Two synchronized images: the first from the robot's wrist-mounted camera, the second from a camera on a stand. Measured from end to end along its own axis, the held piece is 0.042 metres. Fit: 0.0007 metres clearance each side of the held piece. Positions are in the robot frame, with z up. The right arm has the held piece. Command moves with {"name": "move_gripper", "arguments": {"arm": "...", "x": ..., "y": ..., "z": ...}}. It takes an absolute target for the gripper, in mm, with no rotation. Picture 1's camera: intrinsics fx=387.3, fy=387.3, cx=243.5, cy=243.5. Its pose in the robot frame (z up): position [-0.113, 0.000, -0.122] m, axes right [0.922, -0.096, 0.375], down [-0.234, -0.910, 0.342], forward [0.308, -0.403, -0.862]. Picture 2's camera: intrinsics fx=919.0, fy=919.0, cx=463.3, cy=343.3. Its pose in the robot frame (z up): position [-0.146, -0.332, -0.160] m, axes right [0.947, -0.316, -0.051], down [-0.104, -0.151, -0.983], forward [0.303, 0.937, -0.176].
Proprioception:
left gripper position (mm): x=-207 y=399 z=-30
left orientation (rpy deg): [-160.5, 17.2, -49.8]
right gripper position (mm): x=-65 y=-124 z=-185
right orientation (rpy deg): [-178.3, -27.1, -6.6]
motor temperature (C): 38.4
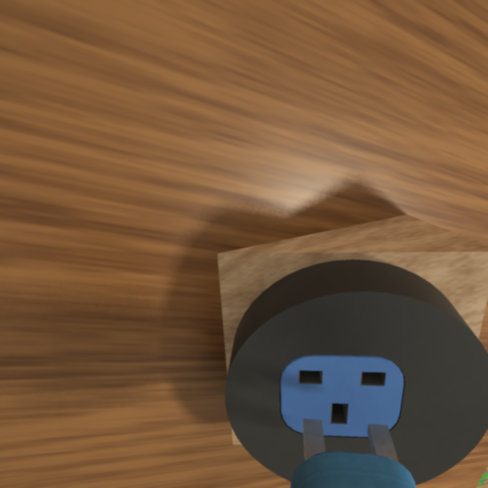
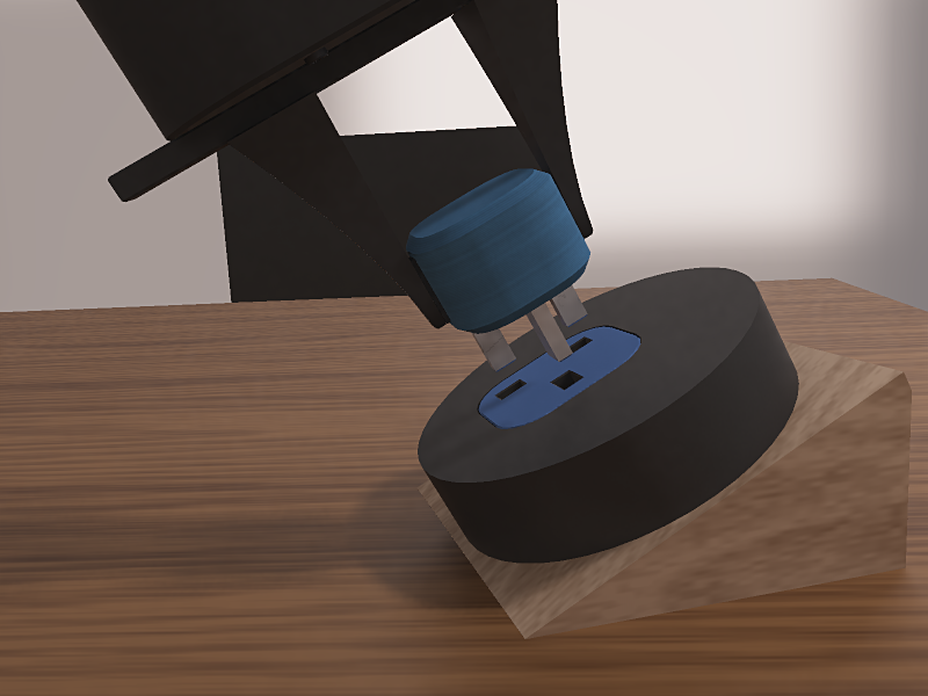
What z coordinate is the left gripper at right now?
-30 mm

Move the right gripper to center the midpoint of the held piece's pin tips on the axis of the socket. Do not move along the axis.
{"name": "move_gripper", "arguments": {"arm": "right", "x": -64, "y": -113, "z": -185}}

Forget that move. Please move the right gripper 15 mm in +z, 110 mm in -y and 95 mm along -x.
{"name": "move_gripper", "arguments": {"arm": "right", "x": -160, "y": -234, "z": -170}}
